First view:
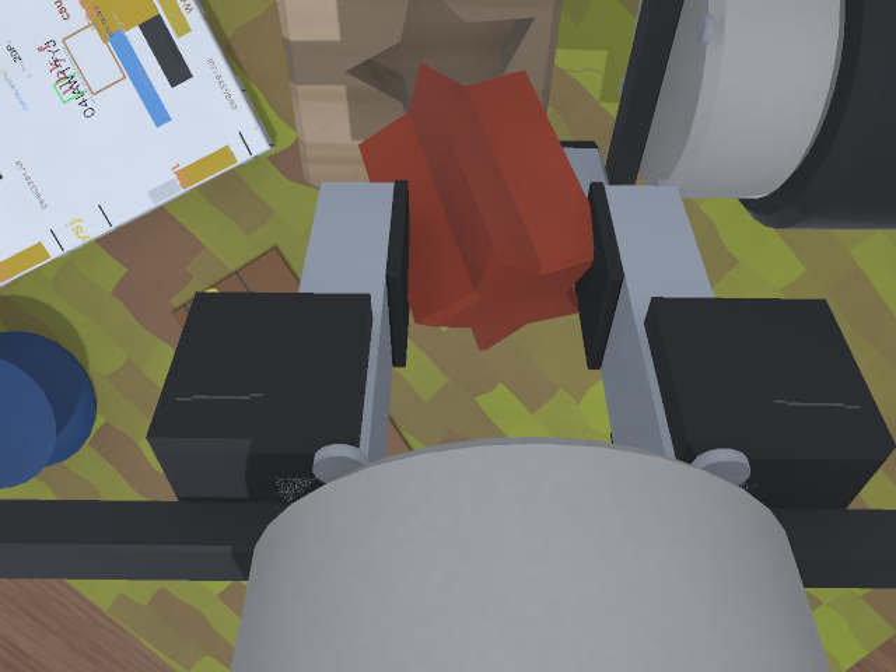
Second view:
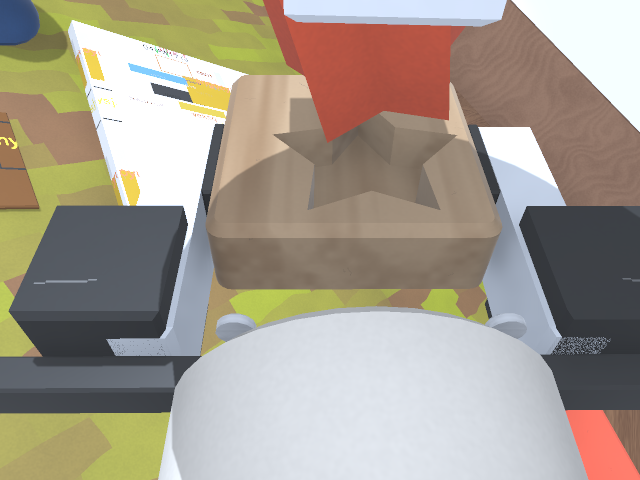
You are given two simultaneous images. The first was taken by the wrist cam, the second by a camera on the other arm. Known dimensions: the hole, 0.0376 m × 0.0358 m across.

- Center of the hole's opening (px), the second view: (367, 153)
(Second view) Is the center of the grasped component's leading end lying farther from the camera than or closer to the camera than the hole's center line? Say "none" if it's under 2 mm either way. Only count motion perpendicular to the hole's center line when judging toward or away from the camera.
none
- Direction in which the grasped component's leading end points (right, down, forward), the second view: [0.21, 0.42, 0.89]
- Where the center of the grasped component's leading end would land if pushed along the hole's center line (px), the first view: (446, 72)
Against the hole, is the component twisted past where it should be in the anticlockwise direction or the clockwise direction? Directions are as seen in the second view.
anticlockwise
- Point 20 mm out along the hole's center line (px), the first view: (446, 133)
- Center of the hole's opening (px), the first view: (446, 74)
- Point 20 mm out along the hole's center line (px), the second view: (376, 57)
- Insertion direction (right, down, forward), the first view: [0.00, -0.75, 0.66]
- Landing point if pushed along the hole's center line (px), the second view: (369, 153)
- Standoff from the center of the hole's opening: 17.0 mm
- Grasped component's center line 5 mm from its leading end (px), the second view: (374, 52)
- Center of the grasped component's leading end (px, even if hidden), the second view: (377, 73)
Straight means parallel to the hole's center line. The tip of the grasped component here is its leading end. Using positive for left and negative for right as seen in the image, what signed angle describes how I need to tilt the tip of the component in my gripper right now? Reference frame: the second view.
10.3°
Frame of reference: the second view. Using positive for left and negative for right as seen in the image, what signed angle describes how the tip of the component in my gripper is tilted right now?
-10.3°
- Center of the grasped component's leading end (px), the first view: (446, 121)
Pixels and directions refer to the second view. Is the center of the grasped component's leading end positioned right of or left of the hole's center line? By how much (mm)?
Right, 0.5 mm
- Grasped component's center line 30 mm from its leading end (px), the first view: (500, 256)
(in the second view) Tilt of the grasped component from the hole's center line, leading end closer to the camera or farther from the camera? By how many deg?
Farther, 19.3 degrees
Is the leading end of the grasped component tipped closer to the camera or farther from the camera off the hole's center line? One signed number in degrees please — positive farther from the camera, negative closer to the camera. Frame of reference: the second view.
19.3
